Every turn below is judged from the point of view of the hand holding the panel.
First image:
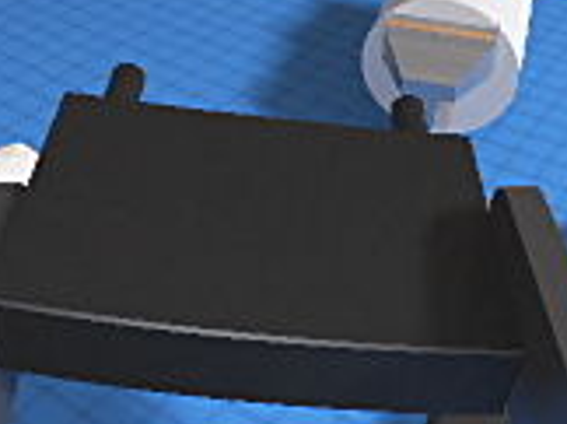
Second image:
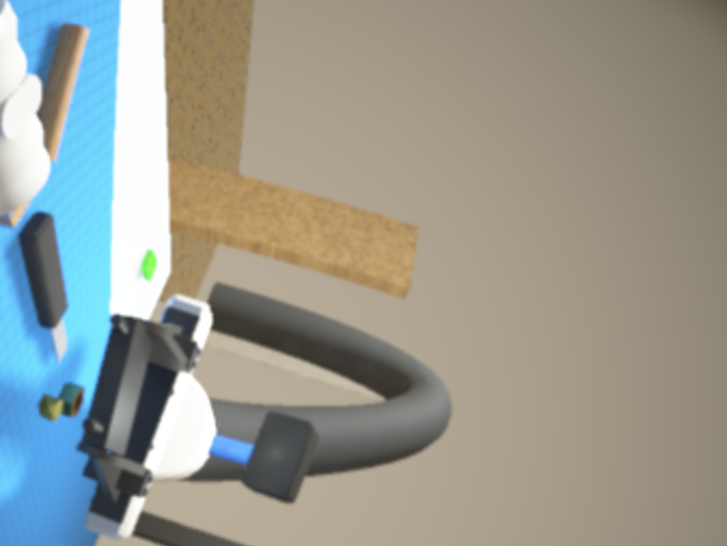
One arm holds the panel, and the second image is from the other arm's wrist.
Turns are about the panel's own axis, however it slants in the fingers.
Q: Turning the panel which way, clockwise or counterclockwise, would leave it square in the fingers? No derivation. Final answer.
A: counterclockwise

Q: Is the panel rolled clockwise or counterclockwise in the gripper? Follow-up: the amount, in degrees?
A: clockwise, 7°

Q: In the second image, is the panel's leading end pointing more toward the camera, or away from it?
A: toward
